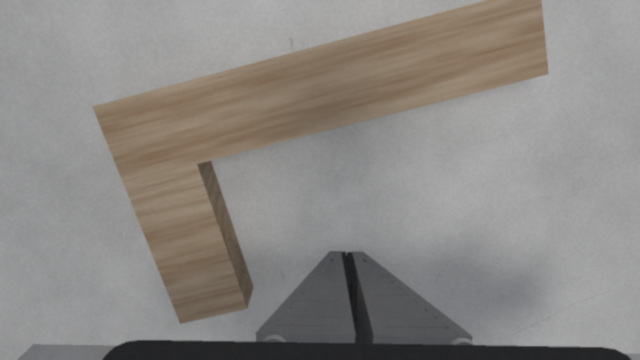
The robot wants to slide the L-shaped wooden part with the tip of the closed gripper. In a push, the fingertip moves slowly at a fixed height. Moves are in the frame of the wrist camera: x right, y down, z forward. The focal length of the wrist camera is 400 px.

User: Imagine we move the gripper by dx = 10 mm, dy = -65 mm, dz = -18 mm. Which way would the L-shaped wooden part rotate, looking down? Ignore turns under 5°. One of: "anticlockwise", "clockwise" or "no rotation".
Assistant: anticlockwise

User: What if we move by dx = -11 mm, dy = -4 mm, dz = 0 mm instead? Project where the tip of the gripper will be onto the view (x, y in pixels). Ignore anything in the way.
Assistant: (311, 264)
